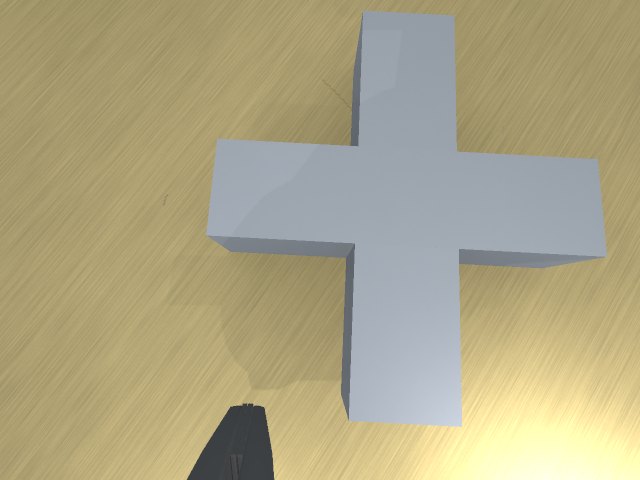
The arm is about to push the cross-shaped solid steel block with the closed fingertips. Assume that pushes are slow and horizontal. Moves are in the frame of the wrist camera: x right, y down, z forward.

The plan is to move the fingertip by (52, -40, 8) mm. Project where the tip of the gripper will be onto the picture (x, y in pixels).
(416, 277)

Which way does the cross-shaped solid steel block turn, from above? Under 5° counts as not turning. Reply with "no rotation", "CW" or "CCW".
CCW
